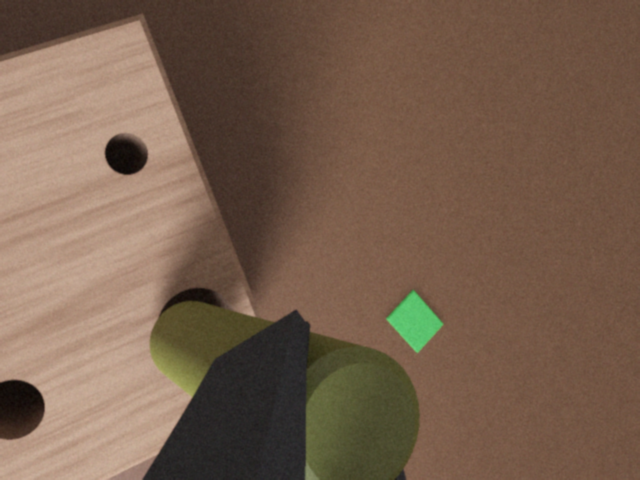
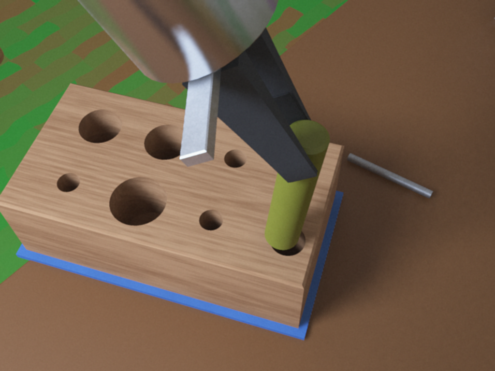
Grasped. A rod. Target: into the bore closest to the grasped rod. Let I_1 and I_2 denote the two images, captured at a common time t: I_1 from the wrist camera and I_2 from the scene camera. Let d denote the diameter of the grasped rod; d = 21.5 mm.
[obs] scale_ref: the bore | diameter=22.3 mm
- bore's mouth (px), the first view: [197, 327]
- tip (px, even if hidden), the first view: [188, 340]
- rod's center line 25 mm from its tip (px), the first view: [213, 353]
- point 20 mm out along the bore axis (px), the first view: [211, 341]
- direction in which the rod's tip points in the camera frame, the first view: [-0.40, 0.01, 0.91]
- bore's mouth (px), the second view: [287, 240]
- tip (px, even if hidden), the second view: [281, 236]
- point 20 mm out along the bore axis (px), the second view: [288, 224]
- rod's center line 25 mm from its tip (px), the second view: [287, 215]
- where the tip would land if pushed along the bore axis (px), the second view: [281, 240]
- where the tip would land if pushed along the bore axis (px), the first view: [185, 337]
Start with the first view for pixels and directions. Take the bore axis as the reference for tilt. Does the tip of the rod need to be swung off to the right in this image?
Yes.
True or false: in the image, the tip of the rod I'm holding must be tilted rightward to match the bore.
True
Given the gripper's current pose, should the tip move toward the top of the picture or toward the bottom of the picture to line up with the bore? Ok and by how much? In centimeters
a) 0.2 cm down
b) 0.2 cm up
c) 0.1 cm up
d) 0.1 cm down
b
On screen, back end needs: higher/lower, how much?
Lower, 4°
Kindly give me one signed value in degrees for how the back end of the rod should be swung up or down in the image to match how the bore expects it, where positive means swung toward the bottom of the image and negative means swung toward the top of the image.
+4°
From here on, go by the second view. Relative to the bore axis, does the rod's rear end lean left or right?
right
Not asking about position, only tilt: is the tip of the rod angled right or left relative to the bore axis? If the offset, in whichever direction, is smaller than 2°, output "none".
left
